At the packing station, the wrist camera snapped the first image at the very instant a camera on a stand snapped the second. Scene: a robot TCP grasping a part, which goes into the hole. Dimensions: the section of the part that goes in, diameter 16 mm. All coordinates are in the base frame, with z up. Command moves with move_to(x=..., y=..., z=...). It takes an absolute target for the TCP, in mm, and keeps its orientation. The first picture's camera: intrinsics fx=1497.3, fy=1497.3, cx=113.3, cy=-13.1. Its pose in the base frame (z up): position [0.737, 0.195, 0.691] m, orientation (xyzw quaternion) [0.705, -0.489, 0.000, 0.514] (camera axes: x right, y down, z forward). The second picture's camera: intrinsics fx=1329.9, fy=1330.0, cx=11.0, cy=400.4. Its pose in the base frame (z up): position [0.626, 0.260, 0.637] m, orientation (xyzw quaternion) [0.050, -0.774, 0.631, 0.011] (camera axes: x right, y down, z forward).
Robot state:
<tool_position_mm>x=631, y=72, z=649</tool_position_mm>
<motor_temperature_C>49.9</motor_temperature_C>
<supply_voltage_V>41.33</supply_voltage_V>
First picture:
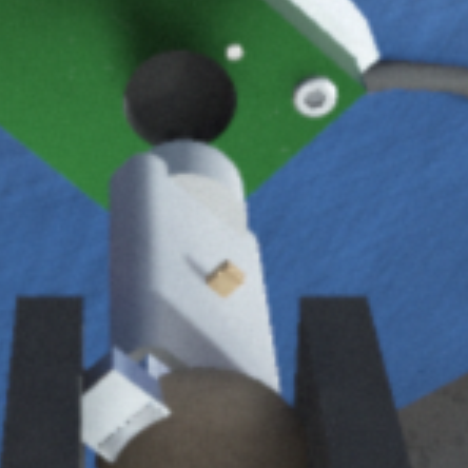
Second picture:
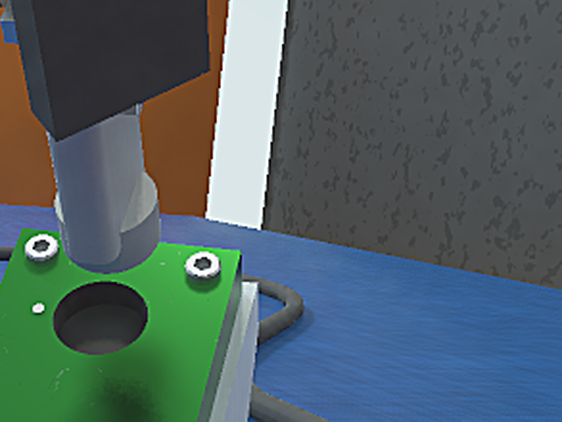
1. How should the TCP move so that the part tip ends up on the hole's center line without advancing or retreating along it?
move_to(x=635, y=73, z=647)
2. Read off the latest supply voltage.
41.33 V
